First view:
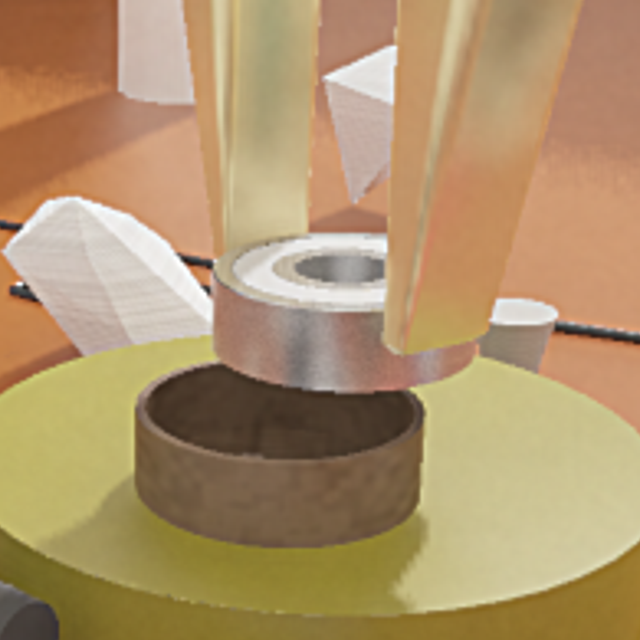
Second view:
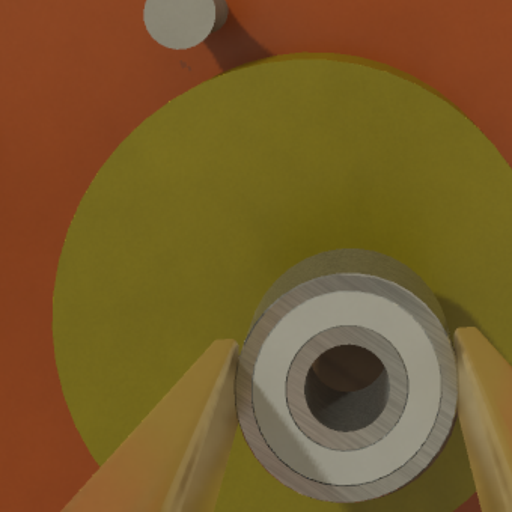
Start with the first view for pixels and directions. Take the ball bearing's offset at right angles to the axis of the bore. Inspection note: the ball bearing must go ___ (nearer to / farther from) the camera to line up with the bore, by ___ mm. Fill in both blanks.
Nearer to, 7.8 mm
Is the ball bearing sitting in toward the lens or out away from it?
out
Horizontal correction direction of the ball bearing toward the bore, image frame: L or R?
L
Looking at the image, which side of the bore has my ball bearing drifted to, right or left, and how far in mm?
Right, 9.5 mm
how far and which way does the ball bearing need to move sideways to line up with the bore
9.5 mm left
